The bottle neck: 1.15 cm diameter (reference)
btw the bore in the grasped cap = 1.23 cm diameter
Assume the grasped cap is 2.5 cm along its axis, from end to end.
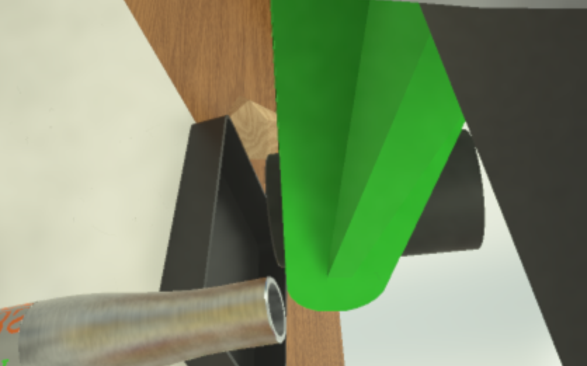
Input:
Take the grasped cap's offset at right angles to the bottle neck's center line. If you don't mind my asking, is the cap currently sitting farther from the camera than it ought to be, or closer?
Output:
closer
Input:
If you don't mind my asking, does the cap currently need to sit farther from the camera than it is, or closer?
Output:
farther
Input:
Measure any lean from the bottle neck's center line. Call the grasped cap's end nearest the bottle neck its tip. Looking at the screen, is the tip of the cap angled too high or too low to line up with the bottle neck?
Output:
Too high
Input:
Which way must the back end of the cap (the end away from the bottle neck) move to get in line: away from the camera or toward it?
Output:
Toward it
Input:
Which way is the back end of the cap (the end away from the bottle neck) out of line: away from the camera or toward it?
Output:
Away from the camera
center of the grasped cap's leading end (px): [274, 211]
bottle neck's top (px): [276, 309]
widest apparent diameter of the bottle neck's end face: 67 px
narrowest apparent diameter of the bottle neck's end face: 17 px
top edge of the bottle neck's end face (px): [270, 276]
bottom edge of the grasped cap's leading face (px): [280, 268]
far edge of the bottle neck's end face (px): [284, 305]
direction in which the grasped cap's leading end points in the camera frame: [-0.98, 0.11, 0.17]
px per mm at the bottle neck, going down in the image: 5.8
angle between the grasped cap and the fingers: 78 degrees
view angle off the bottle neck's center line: 75 degrees
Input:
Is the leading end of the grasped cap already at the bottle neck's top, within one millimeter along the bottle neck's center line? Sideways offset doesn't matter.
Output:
no
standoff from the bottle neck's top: 9 mm
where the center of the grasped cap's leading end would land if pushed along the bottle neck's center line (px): [215, 223]
